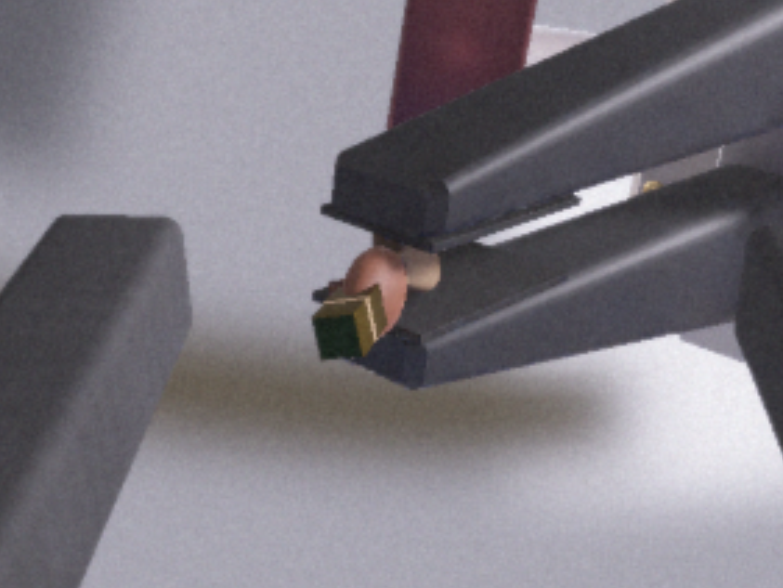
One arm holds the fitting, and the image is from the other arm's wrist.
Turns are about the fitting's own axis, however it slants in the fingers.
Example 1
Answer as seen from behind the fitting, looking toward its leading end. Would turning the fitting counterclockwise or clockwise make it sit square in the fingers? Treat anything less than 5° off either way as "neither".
counterclockwise
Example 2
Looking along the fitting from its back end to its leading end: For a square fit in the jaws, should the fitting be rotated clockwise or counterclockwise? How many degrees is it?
counterclockwise, 19°
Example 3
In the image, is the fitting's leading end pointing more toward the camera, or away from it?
toward
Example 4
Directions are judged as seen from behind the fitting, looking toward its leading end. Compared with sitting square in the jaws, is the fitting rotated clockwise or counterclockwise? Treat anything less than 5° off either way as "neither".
clockwise
